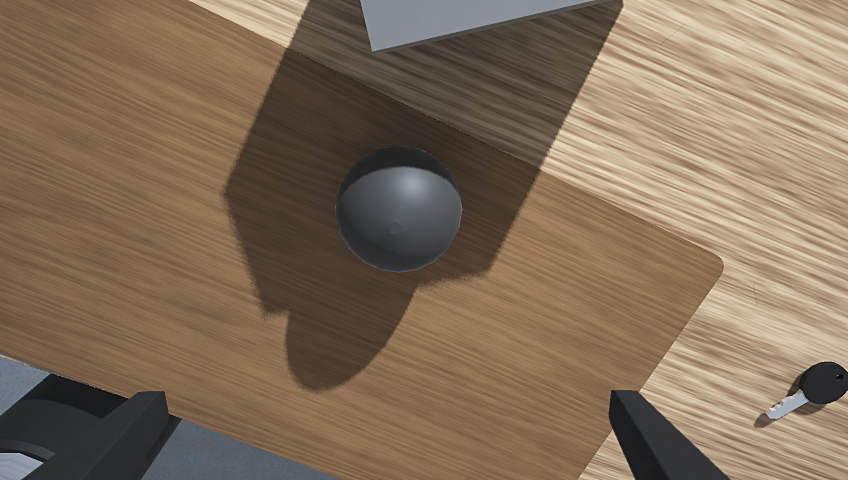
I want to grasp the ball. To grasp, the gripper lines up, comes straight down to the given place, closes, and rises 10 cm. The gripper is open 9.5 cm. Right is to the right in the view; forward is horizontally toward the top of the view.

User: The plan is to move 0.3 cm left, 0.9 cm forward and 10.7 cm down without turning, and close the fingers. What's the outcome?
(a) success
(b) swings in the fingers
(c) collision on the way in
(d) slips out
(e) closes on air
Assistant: d

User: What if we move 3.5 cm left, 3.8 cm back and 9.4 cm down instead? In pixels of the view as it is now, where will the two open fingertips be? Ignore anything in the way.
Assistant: [201, 342] and [438, 341]

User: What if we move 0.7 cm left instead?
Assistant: [134, 403] and [575, 402]

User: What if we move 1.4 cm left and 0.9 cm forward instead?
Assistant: [94, 365] and [547, 364]

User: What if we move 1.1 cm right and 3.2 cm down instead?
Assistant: [262, 332] and [614, 330]
